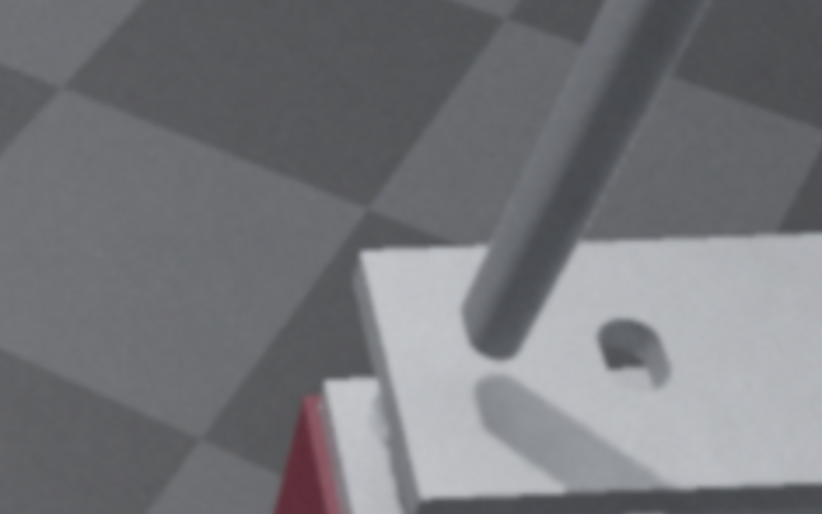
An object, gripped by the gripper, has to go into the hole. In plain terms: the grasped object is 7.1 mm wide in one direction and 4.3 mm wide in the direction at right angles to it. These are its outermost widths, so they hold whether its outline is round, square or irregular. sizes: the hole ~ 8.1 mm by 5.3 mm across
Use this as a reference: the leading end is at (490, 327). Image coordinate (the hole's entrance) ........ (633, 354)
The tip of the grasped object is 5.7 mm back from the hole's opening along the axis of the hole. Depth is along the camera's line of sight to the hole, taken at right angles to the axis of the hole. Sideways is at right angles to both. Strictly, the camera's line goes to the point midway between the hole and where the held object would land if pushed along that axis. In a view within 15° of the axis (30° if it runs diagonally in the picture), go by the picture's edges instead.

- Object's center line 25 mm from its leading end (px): (638, 35)
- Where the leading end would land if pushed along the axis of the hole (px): (470, 379)

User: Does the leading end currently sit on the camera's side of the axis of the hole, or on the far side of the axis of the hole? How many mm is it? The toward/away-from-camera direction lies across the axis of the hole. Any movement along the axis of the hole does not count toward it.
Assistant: Camera's side, 9 mm

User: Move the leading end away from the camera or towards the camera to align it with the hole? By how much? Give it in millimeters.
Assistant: Away, 9 mm

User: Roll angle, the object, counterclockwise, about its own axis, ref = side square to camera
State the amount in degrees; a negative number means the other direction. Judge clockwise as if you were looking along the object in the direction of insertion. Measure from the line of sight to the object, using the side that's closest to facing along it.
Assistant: 30

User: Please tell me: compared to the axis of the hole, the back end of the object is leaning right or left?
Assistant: Right

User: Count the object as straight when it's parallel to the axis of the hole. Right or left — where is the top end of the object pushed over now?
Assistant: It is pushed over to the right.
